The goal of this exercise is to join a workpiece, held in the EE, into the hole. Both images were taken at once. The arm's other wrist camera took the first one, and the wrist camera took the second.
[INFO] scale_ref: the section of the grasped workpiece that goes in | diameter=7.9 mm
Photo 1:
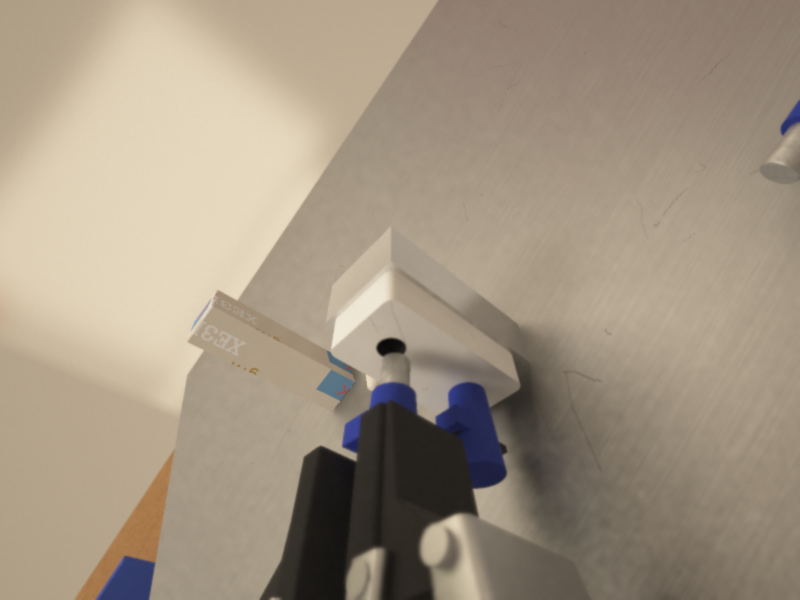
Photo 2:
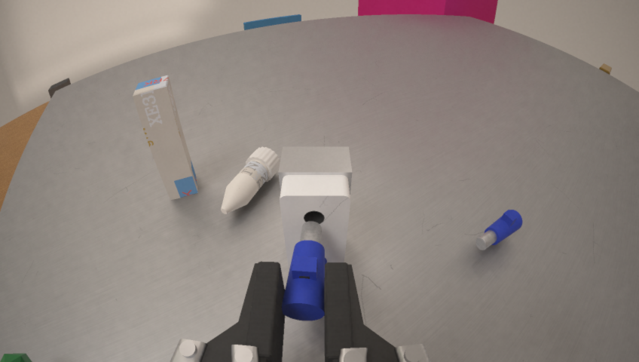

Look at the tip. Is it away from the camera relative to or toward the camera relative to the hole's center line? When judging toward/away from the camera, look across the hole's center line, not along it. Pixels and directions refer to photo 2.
away
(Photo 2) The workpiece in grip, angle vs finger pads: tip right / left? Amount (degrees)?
right, 4°
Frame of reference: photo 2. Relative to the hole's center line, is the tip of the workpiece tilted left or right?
right
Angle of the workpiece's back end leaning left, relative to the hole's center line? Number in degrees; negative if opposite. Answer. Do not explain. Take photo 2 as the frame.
4
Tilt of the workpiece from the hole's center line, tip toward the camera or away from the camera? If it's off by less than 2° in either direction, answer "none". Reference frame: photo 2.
none
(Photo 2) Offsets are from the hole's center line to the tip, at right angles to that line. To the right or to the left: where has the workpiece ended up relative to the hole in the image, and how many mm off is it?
To the left, 0.8 mm
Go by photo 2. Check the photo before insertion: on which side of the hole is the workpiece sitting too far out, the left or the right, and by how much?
The left, 0.8 mm
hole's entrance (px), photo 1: (391, 348)
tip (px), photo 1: (395, 362)
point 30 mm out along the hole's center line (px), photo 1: (390, 449)
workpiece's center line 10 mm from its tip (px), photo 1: (394, 393)
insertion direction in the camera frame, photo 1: [-0.02, -0.64, 0.77]
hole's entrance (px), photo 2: (314, 218)
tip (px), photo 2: (311, 227)
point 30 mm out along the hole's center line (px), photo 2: (313, 284)
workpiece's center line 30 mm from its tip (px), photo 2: (304, 295)
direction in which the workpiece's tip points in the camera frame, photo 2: [0.07, -0.65, 0.76]
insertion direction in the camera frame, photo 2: [0.00, -0.65, 0.76]
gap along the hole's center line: 2.9 mm
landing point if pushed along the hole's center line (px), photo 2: (311, 222)
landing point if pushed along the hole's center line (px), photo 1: (395, 354)
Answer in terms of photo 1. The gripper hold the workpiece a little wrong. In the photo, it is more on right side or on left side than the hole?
Right side
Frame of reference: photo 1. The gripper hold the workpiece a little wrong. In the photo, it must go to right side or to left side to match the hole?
Left side
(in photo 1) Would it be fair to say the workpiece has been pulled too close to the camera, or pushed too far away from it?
pushed
